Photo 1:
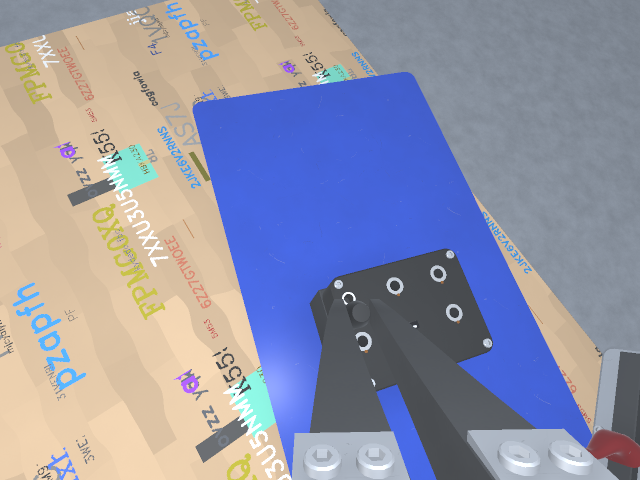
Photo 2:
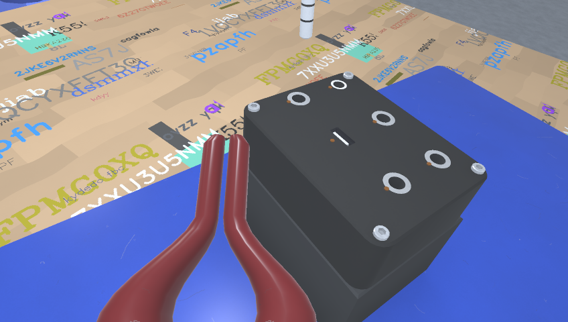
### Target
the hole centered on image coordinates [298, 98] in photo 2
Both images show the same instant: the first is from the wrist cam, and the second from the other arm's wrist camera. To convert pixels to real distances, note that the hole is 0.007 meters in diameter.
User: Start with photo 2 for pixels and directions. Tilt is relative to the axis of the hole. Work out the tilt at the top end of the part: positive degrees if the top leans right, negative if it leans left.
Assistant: -4.2°
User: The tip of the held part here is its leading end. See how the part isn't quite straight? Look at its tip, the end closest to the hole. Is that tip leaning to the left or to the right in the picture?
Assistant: Right
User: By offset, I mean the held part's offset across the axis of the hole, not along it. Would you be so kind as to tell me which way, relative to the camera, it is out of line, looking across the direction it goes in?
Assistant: Away from the camera
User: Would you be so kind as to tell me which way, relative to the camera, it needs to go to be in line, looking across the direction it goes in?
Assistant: Toward the camera
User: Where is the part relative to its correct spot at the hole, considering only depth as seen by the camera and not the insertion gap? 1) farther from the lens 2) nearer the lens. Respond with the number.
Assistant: 1
